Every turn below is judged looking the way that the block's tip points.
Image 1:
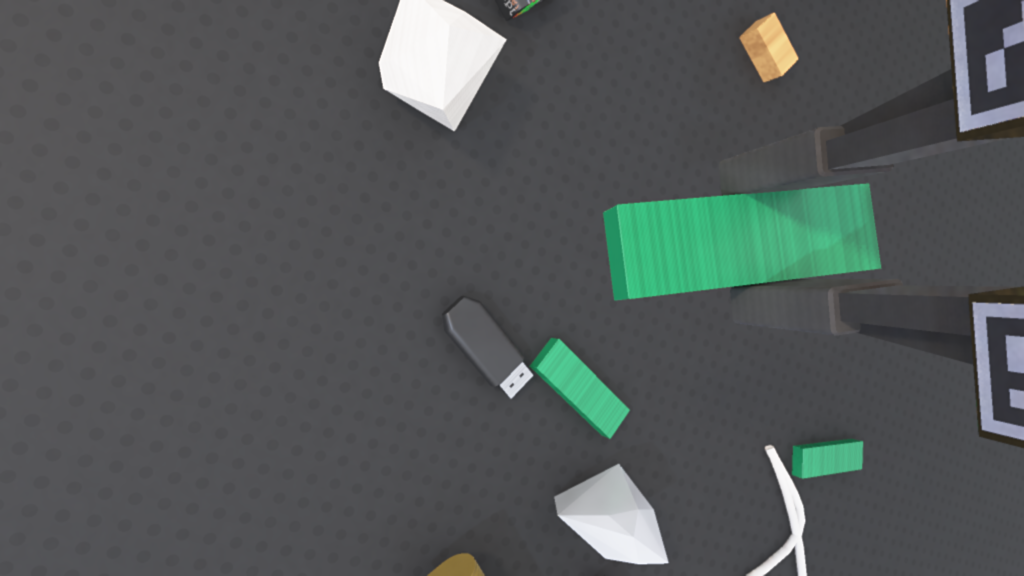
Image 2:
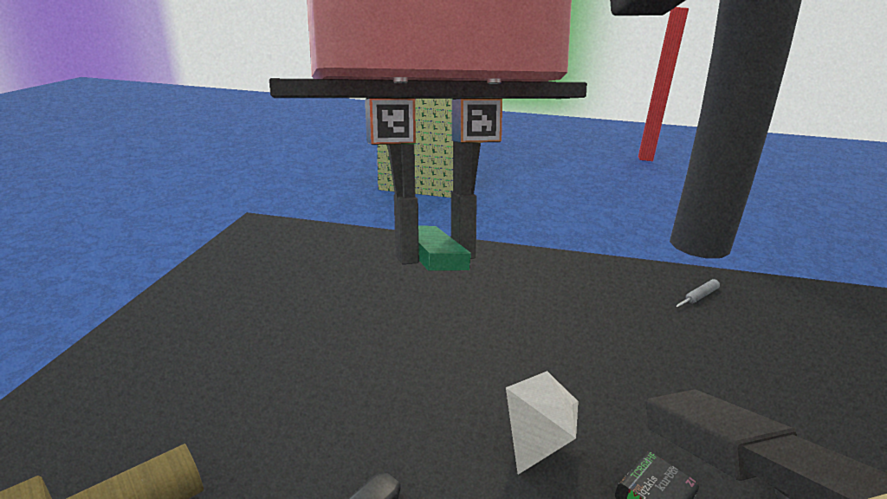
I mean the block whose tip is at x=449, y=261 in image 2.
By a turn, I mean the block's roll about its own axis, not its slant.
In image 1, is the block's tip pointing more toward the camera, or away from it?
Away
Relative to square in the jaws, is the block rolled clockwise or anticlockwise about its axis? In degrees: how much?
Anticlockwise, 4°
